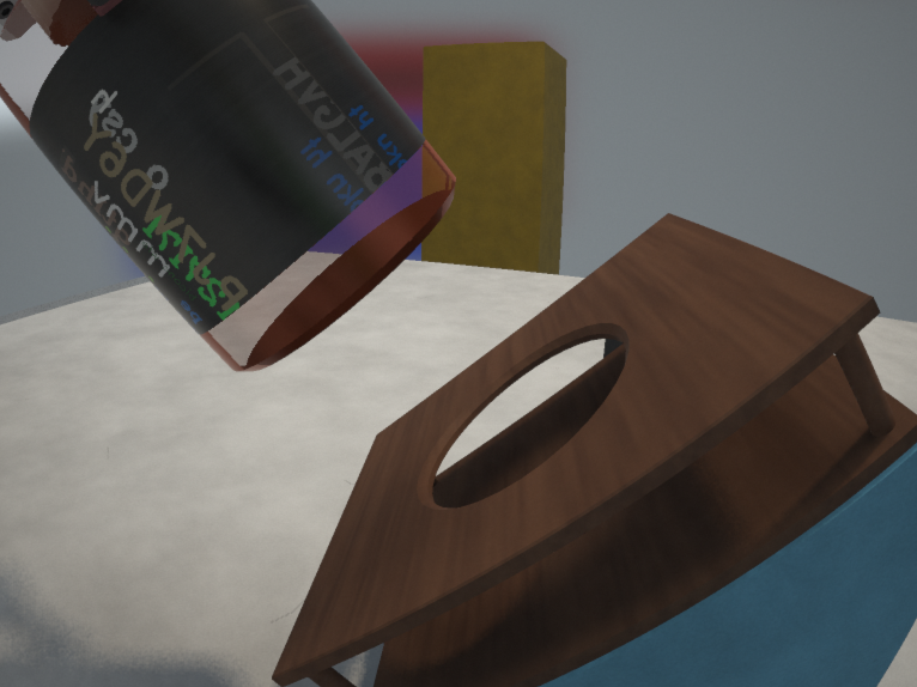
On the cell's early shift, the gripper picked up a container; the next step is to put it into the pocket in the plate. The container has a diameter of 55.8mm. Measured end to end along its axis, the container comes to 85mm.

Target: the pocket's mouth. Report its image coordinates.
(517, 410)
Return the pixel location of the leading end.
(345, 275)
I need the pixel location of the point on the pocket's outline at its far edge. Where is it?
(492, 385)
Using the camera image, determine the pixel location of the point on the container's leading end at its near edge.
(359, 301)
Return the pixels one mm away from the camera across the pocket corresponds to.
1.5
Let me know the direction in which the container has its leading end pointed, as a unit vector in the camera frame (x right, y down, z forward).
[0.61, 0.72, 0.32]
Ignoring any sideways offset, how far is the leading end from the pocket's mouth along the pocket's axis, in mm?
48.7 mm
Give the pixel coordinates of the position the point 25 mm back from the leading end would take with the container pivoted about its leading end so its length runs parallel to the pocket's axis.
(262, 178)
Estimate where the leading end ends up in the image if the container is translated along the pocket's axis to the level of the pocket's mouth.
(503, 456)
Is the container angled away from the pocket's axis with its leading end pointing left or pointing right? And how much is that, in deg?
0°
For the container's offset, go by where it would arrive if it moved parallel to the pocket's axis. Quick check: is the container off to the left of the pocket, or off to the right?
It's off to the left.
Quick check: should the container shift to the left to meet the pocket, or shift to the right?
It should shift to the right.
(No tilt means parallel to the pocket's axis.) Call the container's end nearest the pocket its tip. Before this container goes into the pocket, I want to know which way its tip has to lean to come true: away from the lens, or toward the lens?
Toward the lens
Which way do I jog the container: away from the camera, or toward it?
away
